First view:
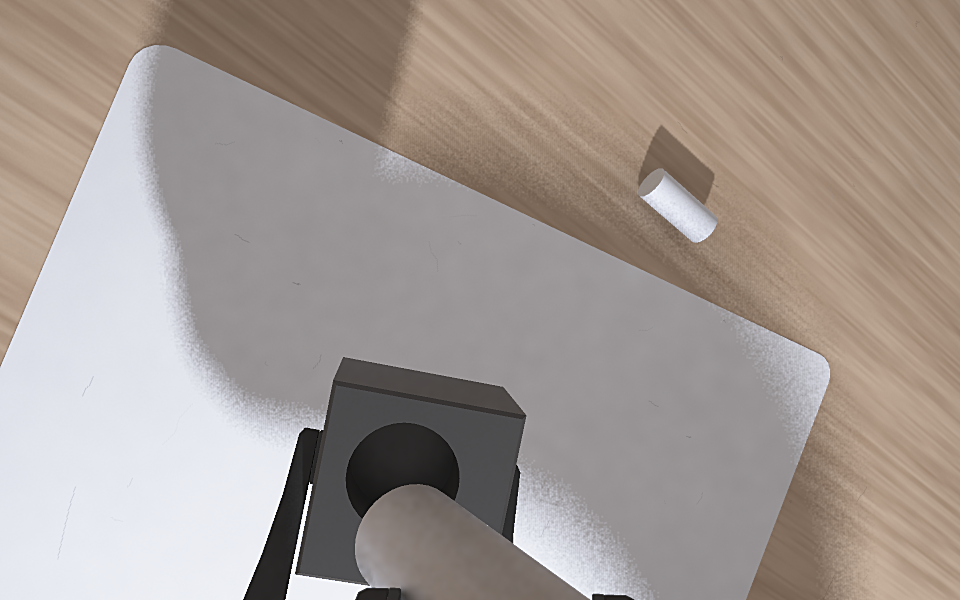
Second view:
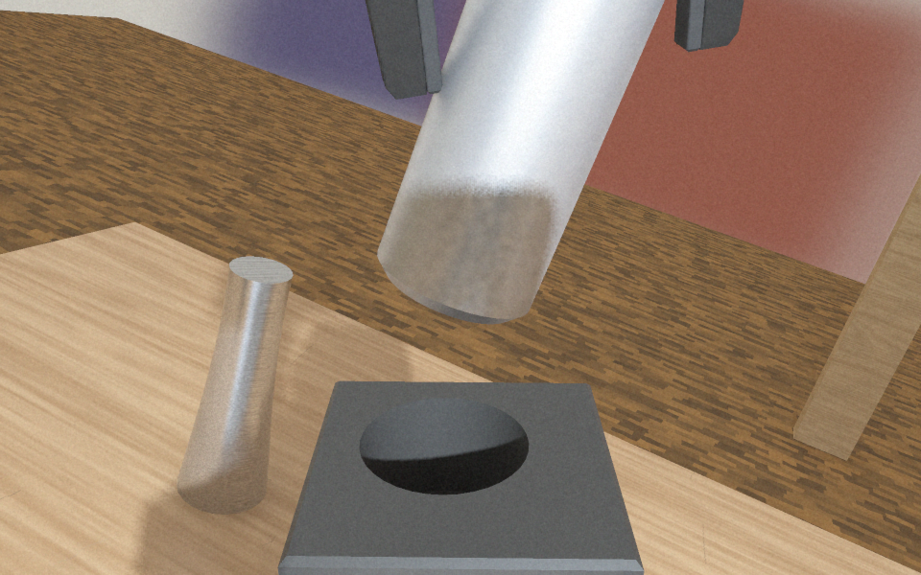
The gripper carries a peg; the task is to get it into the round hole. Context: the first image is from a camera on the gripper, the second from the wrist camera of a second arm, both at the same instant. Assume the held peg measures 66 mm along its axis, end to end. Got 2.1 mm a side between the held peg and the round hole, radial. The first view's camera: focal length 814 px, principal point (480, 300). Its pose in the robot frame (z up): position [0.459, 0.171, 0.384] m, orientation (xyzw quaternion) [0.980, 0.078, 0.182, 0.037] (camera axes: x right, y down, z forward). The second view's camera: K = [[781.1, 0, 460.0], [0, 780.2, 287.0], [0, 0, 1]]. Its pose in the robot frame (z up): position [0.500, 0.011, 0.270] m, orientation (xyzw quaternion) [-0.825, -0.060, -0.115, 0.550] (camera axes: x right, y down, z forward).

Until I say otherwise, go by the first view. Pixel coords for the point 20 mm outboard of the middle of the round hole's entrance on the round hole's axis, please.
(404, 505)

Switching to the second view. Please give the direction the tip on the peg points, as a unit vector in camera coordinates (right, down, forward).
[-0.35, 0.88, 0.32]

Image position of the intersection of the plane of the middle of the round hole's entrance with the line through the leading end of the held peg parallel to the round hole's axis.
(449, 455)

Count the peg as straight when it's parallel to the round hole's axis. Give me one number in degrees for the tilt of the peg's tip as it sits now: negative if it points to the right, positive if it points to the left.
+20°

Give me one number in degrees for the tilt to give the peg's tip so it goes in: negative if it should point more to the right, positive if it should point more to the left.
-20°

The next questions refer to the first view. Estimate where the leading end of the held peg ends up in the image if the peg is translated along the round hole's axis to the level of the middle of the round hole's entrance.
(403, 495)

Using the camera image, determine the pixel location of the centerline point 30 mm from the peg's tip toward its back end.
(469, 595)

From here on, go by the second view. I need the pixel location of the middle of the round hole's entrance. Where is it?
(444, 441)

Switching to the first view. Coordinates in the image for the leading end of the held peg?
(405, 536)

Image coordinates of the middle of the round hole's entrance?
(403, 478)

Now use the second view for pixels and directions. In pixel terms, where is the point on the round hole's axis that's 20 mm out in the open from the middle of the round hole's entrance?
(444, 329)

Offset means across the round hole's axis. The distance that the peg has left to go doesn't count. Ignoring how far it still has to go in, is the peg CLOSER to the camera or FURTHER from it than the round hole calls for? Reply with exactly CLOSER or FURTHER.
CLOSER

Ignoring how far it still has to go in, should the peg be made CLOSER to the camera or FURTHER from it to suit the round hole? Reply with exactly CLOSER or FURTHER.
FURTHER

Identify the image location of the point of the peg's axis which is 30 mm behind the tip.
(529, 88)

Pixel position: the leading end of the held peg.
(449, 290)

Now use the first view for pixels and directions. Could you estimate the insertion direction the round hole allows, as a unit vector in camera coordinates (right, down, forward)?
[-0.11, -0.06, 0.99]

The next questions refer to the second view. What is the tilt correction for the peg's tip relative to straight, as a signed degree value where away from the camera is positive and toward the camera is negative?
+2°
